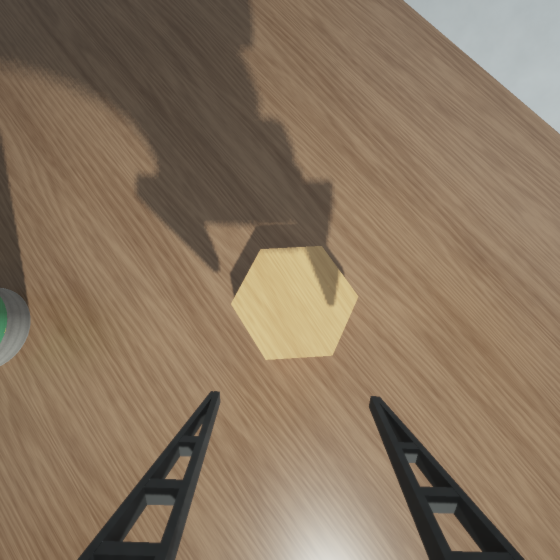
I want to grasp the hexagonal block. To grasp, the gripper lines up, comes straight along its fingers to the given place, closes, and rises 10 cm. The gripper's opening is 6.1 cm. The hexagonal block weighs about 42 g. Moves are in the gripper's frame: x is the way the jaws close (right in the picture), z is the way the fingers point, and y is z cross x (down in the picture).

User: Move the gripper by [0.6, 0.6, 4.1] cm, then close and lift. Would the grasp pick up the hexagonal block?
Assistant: No

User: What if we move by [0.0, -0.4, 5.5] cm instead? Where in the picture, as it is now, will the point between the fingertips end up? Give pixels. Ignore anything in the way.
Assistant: [290, 326]
